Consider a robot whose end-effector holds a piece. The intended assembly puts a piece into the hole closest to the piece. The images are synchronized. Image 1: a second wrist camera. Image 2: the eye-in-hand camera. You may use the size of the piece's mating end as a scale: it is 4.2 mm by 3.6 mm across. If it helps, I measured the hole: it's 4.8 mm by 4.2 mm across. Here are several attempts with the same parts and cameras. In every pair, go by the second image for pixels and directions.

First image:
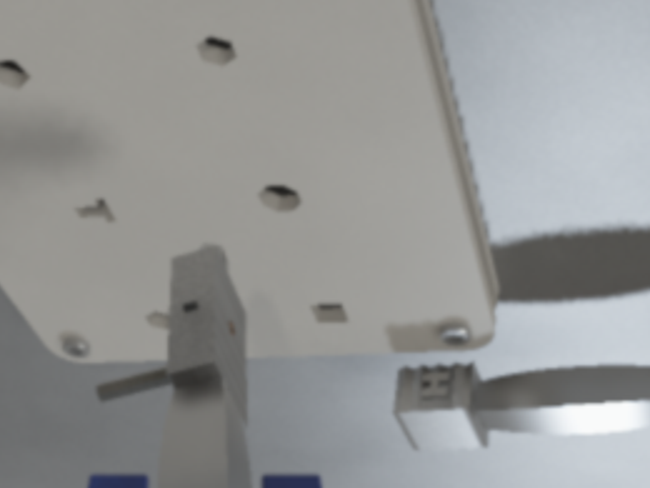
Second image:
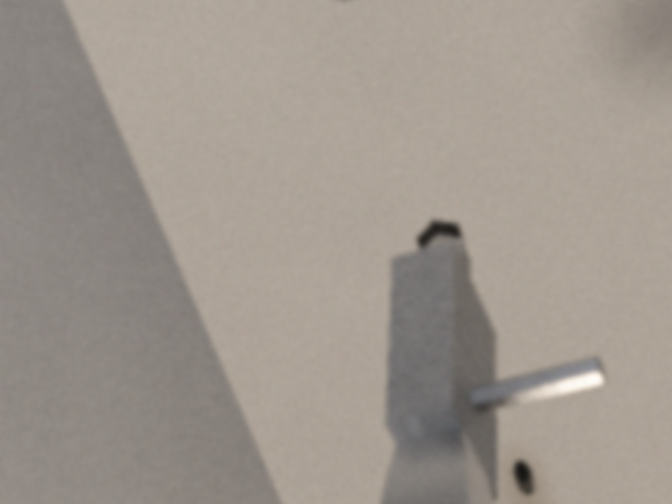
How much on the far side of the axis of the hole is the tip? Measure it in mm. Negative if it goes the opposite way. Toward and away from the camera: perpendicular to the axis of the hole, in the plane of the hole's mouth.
-9
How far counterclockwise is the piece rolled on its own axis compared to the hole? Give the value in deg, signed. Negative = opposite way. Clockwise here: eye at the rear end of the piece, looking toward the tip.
3
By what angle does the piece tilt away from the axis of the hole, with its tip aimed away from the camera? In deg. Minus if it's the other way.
-13
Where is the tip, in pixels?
(445, 252)
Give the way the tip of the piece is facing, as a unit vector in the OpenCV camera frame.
[0.00, -0.73, 0.68]
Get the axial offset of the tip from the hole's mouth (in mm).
22 mm

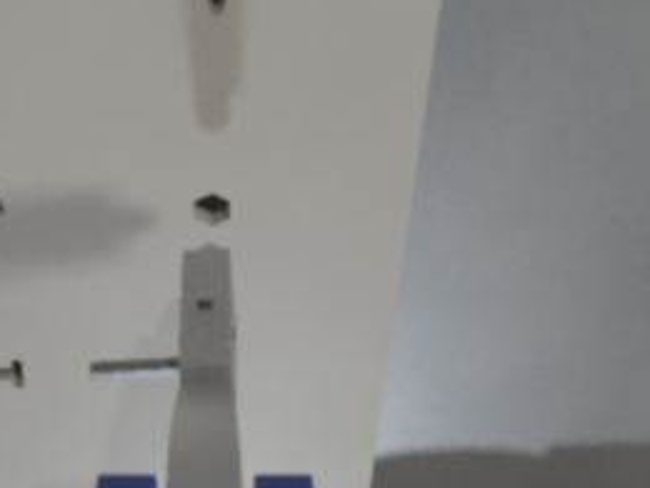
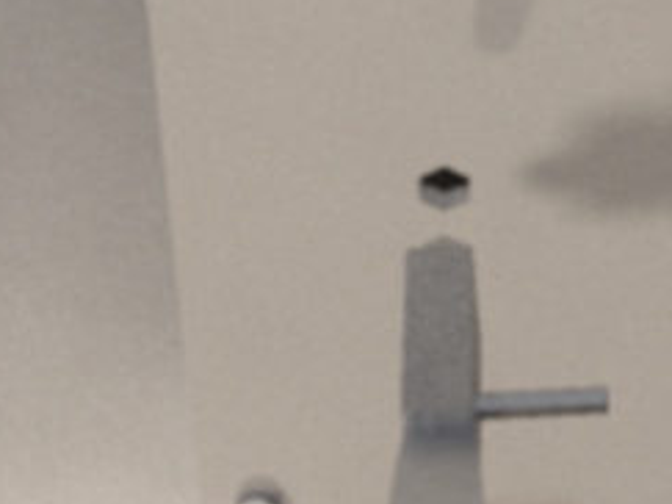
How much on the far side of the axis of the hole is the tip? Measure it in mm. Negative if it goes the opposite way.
0
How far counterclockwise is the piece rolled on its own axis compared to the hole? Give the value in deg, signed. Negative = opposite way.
6
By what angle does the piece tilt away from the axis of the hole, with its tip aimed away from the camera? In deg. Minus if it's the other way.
0
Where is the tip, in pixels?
(445, 252)
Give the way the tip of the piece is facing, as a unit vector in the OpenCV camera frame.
[0.00, -0.73, 0.68]
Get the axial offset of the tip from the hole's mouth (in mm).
8 mm

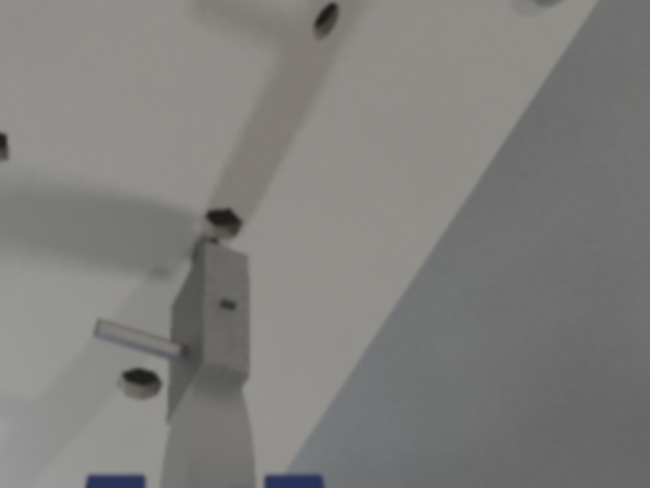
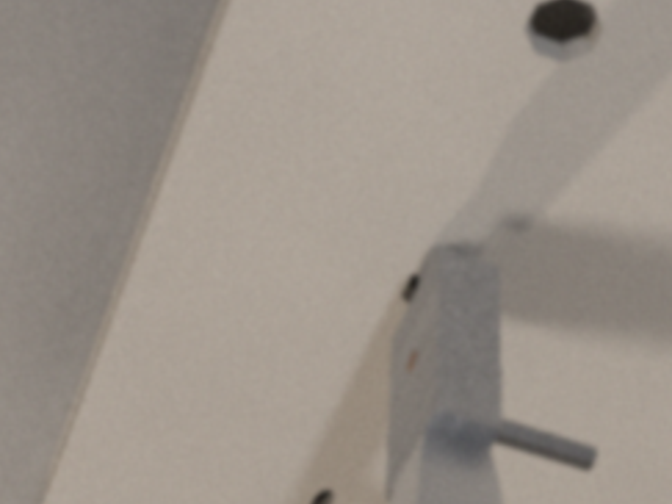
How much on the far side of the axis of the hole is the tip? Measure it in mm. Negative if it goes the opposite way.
-3
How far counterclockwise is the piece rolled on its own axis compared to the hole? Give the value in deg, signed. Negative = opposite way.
0
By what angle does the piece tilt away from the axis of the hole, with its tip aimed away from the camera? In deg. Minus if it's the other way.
0
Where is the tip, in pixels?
(445, 260)
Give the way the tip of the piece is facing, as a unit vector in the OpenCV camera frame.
[0.00, -0.72, 0.69]
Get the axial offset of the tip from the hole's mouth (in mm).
0 mm

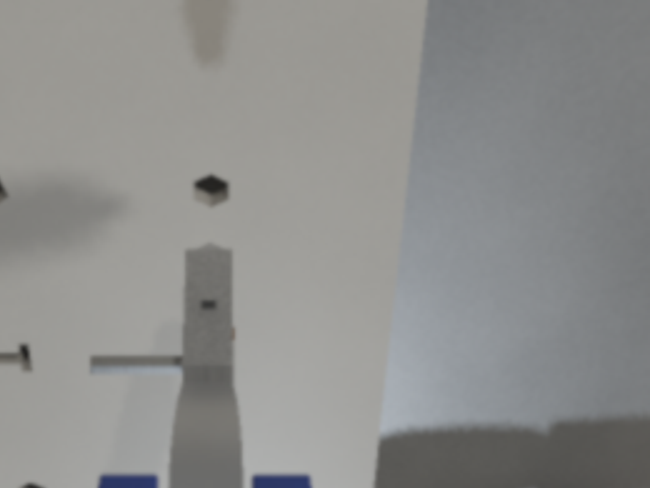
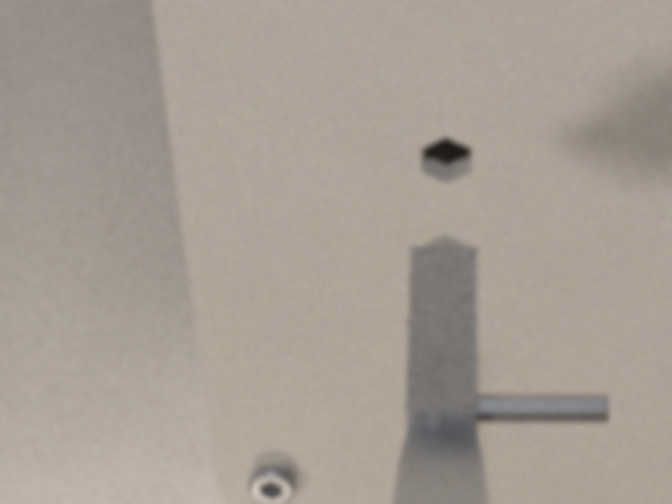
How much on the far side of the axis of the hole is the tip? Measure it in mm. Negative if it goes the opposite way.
0
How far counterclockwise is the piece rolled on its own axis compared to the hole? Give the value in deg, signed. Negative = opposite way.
0
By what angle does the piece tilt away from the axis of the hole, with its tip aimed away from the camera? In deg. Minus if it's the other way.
0
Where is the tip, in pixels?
(445, 252)
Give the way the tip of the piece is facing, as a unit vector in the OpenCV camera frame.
[0.00, -0.73, 0.68]
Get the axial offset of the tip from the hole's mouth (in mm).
12 mm

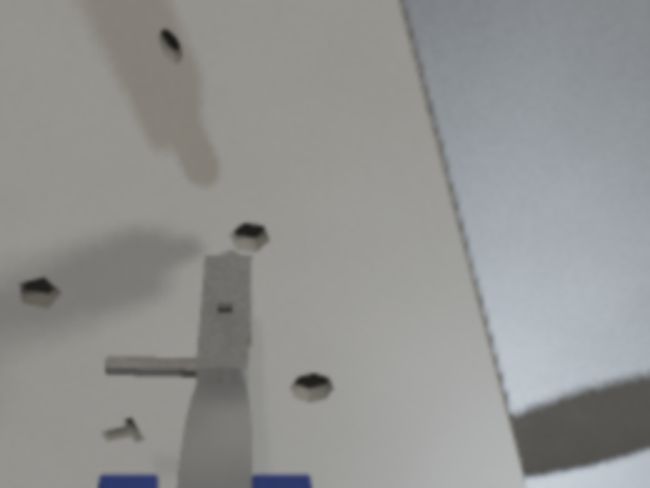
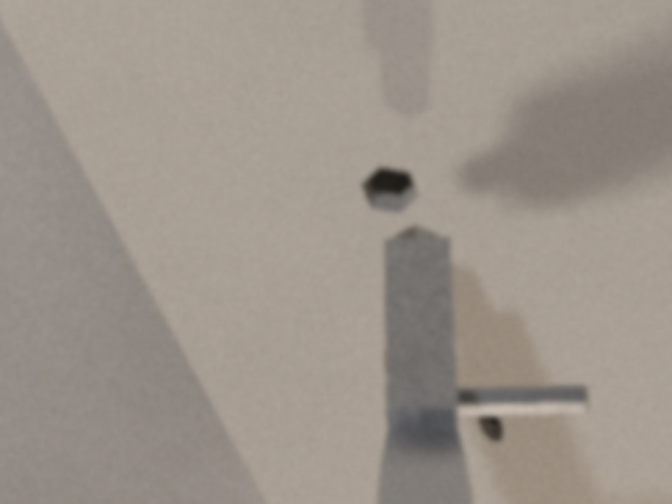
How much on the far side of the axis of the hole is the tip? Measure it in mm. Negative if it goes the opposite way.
1
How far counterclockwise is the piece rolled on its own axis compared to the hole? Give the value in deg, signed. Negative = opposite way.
-18
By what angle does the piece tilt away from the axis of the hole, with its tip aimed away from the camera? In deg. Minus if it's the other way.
-4
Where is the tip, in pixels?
(416, 242)
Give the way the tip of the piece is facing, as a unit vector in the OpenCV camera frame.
[-0.04, -0.75, 0.66]
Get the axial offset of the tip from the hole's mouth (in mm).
5 mm
